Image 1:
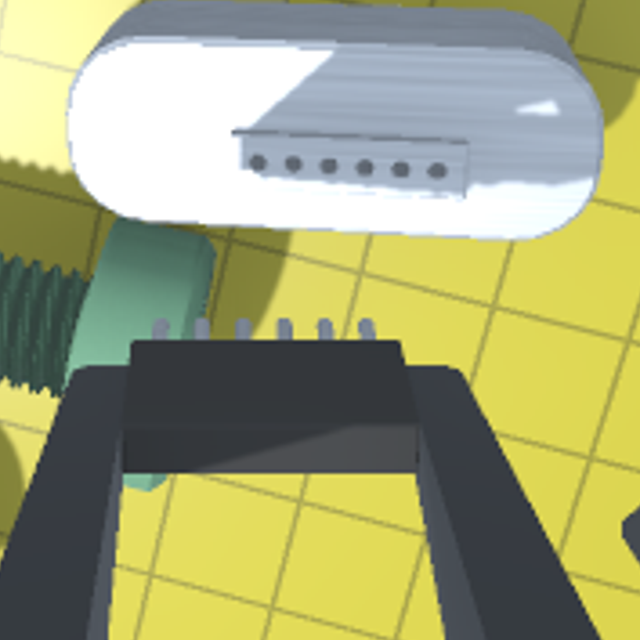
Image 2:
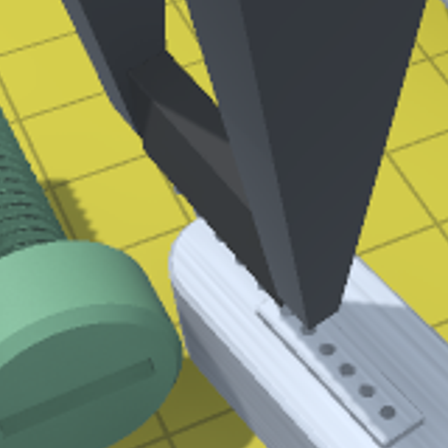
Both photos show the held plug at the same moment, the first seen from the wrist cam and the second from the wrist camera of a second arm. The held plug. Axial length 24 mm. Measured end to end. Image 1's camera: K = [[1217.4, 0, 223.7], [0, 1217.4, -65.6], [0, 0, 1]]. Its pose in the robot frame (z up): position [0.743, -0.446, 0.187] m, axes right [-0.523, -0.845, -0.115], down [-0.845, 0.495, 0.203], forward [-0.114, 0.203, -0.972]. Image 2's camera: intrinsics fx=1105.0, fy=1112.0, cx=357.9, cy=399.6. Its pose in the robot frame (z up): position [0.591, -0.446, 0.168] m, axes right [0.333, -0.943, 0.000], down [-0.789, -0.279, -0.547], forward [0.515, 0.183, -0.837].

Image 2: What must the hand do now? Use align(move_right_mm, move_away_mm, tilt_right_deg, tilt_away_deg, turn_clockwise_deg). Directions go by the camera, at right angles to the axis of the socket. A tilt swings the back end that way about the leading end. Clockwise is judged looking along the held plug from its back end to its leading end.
align(14.2, -2.4, -1, 7, 0)

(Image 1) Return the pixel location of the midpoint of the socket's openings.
(347, 167)

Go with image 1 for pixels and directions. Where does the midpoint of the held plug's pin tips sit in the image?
(263, 324)

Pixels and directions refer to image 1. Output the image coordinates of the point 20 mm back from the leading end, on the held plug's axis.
(269, 429)

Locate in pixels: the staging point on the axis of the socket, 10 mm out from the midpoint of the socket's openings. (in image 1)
(345, 197)

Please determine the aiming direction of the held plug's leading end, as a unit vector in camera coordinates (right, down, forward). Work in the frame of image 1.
[0.00, -0.26, 0.97]

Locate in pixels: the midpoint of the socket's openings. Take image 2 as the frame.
(337, 358)

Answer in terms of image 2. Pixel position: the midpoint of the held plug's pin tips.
(232, 248)

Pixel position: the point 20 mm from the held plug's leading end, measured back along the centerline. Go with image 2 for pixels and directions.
(220, 157)

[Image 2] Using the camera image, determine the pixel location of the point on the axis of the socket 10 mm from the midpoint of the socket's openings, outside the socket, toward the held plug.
(336, 320)

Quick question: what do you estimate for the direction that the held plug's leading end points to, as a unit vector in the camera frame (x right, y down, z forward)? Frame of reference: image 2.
[-0.03, 0.44, 0.90]

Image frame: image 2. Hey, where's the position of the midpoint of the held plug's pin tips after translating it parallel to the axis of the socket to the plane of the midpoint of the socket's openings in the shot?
(247, 353)

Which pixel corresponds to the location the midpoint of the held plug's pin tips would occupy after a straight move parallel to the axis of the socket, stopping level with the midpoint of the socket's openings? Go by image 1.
(278, 234)
